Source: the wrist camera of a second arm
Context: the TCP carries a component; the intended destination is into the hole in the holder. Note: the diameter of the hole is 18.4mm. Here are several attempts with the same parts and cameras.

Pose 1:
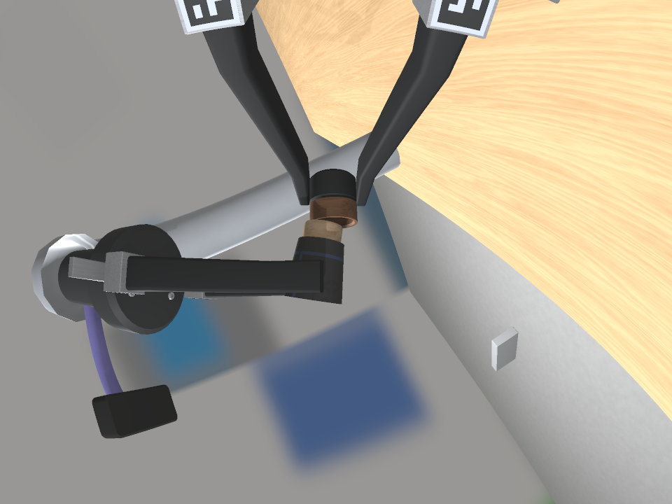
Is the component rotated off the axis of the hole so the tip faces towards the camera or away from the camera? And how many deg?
1° towards
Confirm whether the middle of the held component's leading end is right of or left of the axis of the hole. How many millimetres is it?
4.6 mm left
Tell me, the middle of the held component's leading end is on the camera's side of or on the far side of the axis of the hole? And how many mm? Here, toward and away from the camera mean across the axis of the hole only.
2.9 mm to the camera's side
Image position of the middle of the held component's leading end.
(323, 225)
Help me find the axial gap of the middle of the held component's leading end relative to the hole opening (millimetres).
1.5

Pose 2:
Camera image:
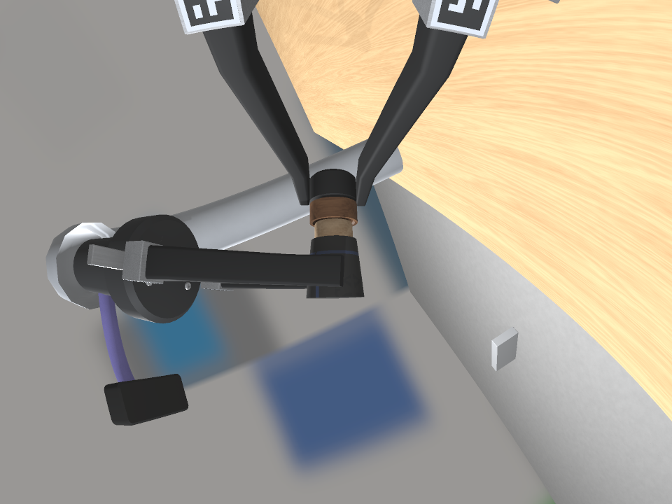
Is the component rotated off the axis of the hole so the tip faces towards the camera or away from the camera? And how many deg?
0°
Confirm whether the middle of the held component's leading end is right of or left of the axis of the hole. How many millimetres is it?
0.1 mm left
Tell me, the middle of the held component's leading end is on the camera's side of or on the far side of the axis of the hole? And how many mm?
0.2 mm to the camera's side
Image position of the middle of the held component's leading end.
(333, 223)
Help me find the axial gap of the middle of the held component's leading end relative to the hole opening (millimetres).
0.2
